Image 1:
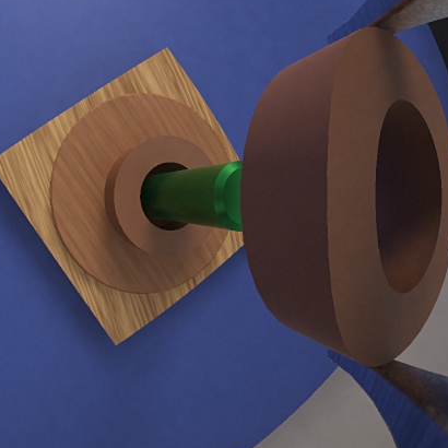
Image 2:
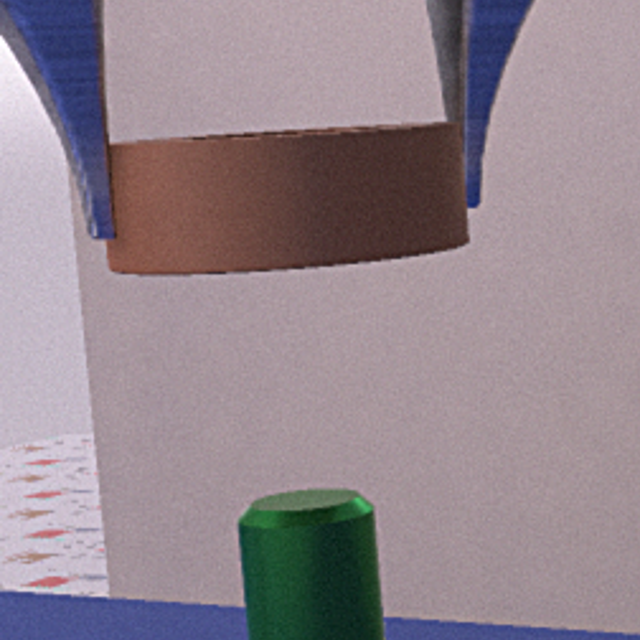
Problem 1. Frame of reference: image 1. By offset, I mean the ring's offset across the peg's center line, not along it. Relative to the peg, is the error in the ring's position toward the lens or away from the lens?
Toward the lens
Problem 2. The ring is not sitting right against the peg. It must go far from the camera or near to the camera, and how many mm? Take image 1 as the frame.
Far from the camera, by 3.4 mm.
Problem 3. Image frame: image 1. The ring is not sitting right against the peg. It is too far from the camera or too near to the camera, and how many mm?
Too near to the camera, by 3.4 mm.
